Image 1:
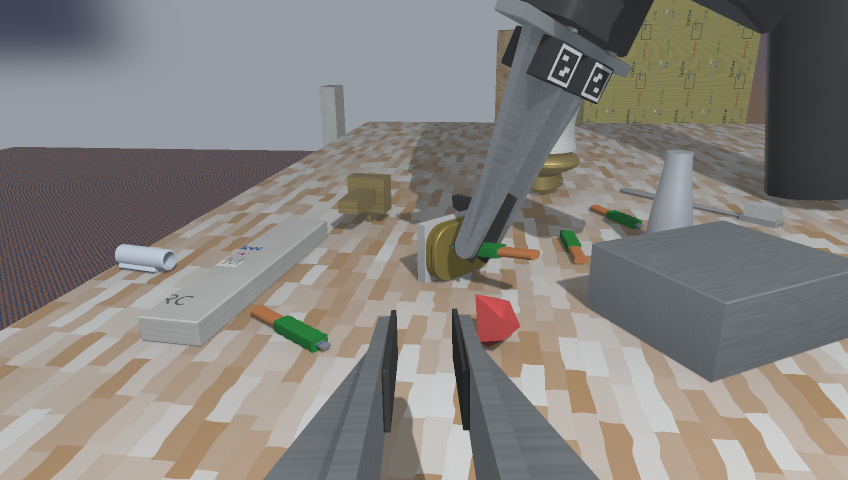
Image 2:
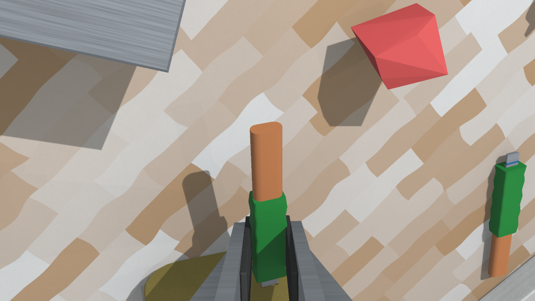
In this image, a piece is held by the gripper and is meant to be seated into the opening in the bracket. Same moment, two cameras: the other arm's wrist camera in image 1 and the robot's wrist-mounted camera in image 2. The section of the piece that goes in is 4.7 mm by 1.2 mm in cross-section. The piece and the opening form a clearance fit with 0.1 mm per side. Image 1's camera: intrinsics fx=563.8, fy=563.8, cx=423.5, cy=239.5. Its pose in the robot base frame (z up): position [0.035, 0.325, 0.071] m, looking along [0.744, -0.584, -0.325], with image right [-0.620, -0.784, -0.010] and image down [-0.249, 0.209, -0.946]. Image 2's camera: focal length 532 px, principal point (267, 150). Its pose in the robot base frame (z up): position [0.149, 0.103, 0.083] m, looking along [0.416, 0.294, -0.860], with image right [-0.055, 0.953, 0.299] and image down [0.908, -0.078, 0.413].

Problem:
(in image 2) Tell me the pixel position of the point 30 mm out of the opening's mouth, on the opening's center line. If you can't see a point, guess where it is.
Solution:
(267, 189)
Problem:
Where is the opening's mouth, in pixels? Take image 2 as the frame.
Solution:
(269, 284)
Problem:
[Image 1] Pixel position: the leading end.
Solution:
(452, 246)
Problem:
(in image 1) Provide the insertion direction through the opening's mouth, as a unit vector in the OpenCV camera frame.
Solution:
[-0.68, -0.23, 0.70]
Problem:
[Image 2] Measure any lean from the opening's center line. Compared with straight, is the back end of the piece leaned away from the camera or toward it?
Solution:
Toward the camera
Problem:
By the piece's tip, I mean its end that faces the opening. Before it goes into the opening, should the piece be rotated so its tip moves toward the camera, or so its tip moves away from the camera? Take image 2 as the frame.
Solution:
It should be rotated so its tip moves toward the camera.
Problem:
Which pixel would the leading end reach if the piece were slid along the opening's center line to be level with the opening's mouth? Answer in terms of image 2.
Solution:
(269, 284)
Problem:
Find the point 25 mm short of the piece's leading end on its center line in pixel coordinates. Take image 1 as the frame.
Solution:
(490, 250)
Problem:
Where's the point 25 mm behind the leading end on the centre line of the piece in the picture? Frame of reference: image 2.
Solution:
(268, 215)
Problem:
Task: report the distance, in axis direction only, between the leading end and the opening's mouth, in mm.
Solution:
0
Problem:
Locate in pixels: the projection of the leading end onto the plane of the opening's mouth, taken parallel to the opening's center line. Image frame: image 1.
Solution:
(452, 246)
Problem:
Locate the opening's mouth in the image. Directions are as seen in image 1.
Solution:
(452, 246)
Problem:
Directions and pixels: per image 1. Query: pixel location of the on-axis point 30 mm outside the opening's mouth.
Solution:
(497, 261)
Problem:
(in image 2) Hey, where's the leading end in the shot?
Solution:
(269, 283)
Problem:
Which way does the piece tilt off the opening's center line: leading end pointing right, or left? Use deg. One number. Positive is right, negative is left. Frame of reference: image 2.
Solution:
0
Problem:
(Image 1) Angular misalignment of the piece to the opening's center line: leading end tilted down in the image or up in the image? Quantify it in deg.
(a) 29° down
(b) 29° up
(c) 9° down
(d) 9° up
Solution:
c
